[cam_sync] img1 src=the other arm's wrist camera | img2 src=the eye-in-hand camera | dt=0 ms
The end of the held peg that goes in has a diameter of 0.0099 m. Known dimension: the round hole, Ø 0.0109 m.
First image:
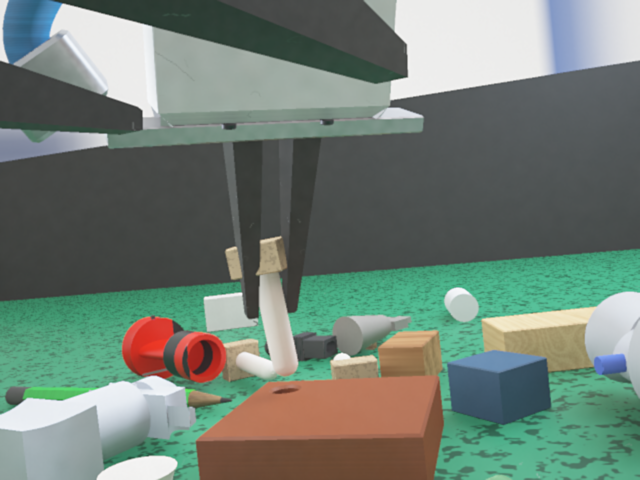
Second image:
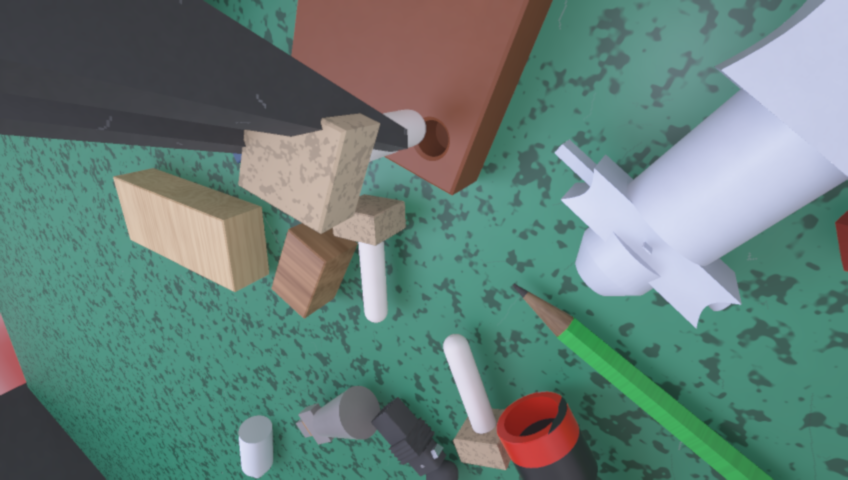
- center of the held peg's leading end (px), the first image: (287, 375)
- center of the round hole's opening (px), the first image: (285, 389)
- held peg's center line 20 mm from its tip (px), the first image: (276, 325)
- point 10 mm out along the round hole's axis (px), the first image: (282, 364)
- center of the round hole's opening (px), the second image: (430, 139)
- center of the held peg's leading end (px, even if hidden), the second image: (415, 126)
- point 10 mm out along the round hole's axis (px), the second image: (412, 145)
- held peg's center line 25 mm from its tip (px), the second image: (368, 138)
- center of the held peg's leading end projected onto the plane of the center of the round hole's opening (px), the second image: (426, 123)
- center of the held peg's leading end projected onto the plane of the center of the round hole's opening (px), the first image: (289, 391)
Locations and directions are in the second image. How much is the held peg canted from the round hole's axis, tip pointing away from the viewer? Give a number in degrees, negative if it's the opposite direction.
6
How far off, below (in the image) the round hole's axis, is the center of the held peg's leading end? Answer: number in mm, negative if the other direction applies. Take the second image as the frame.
-4.7
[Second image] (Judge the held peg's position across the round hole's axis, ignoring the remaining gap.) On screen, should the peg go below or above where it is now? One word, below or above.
below
